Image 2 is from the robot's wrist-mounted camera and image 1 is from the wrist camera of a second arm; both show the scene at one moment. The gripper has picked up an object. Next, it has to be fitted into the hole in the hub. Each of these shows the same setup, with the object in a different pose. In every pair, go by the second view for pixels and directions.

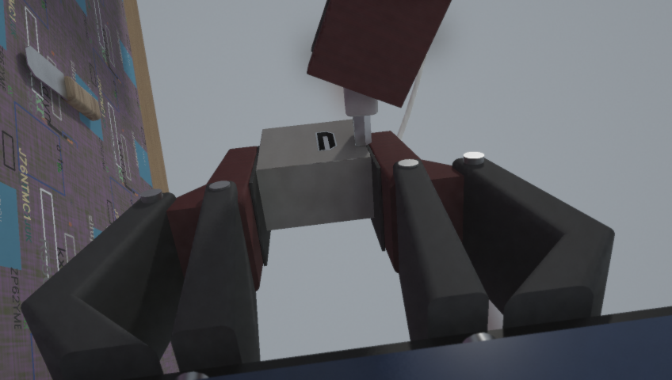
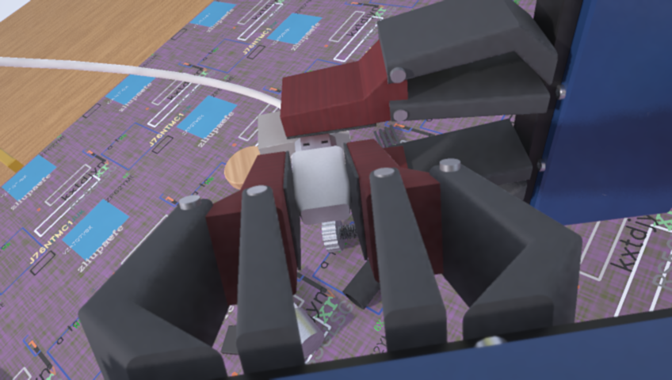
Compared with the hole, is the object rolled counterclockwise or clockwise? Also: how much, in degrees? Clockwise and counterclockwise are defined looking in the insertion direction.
4° clockwise
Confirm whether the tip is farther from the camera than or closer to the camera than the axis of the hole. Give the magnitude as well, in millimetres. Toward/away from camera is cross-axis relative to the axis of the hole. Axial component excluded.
10.6 mm closer

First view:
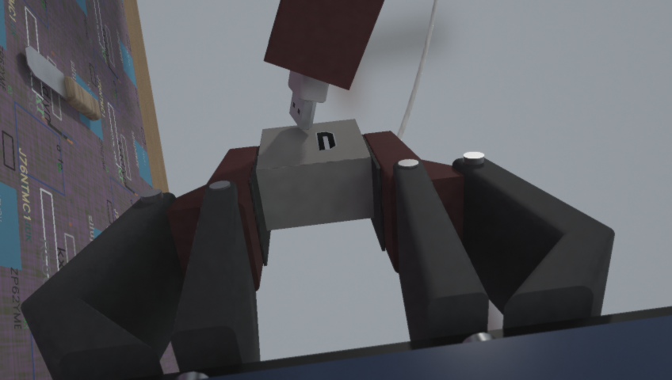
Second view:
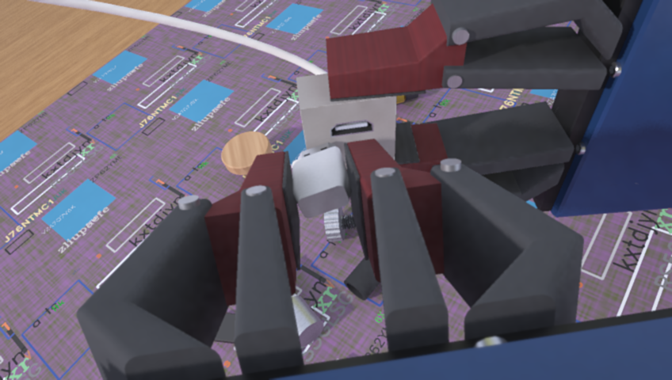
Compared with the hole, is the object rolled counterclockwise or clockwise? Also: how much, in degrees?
13° counterclockwise
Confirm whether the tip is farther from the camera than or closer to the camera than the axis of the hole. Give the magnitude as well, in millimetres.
6.0 mm farther

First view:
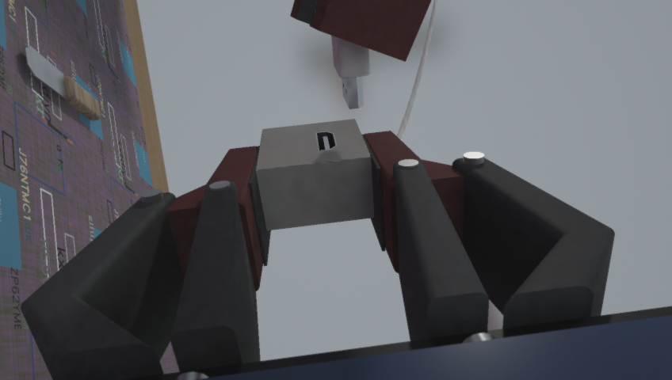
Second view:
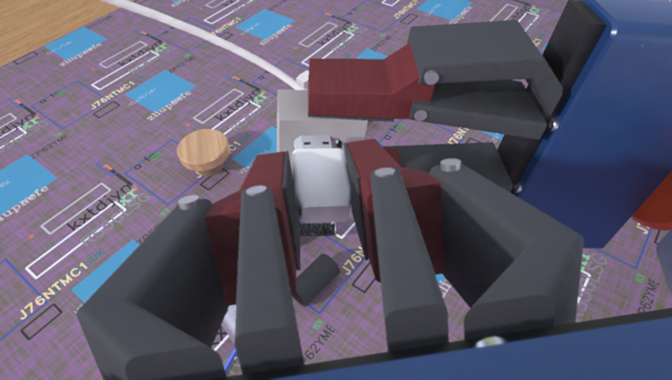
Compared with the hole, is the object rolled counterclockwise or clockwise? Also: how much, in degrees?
1° counterclockwise
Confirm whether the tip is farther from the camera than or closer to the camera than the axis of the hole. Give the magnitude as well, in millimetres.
10.0 mm closer

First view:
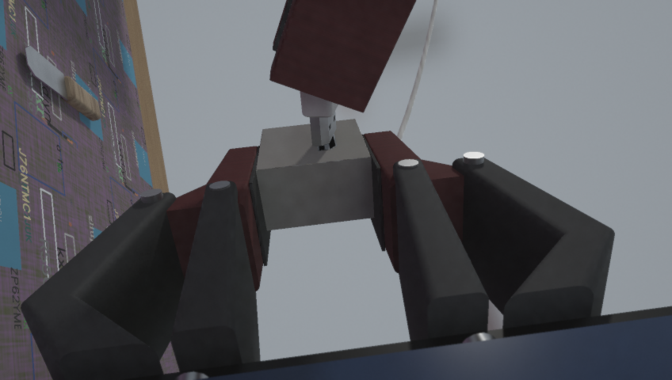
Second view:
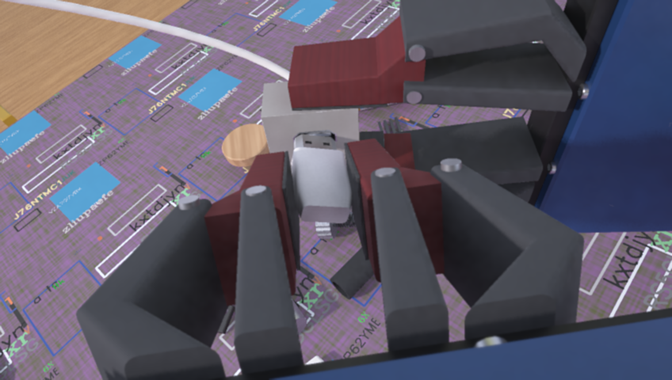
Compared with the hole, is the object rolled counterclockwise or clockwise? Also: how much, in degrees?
17° clockwise
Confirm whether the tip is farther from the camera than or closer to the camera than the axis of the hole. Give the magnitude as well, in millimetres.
0.0 mm

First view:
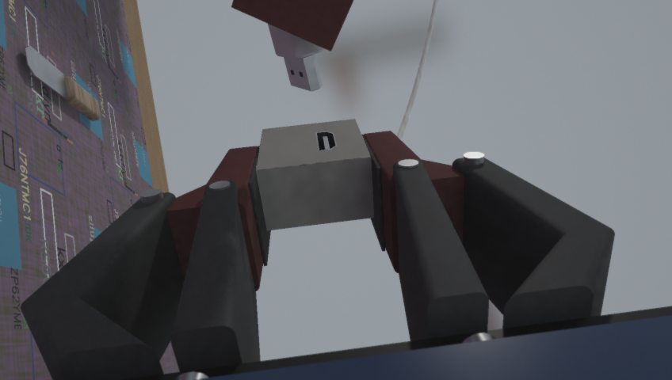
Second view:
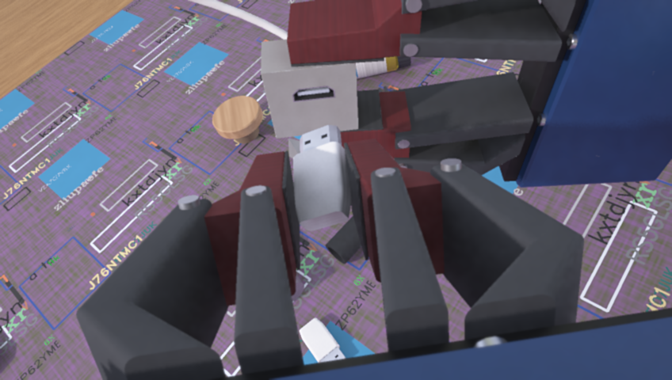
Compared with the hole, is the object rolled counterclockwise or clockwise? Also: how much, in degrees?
23° counterclockwise
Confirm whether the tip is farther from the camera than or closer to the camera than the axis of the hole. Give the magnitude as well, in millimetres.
3.5 mm farther

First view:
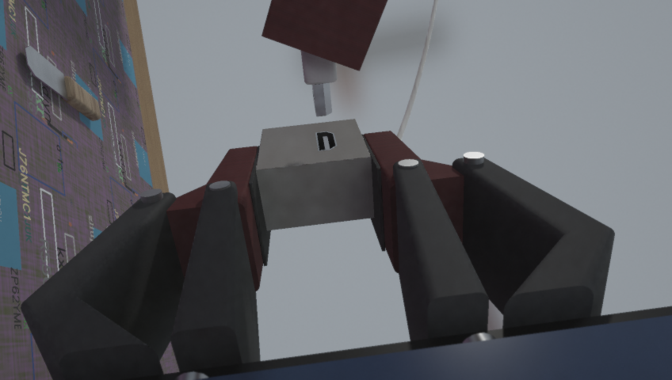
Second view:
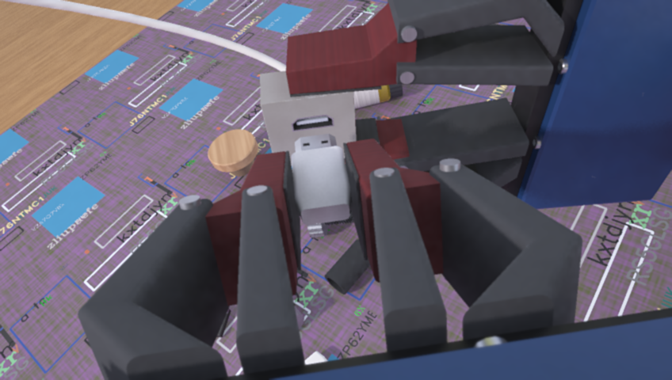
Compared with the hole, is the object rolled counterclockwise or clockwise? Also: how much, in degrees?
0°
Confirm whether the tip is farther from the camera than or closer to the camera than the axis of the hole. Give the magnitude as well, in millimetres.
0.0 mm
